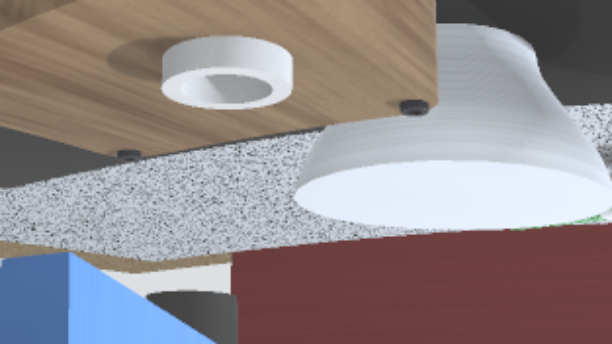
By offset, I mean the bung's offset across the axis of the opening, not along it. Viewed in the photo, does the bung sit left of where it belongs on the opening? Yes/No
Yes

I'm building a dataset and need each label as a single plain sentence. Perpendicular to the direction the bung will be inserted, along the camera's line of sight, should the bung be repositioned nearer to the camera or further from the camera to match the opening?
It should be repositioned further from the camera.
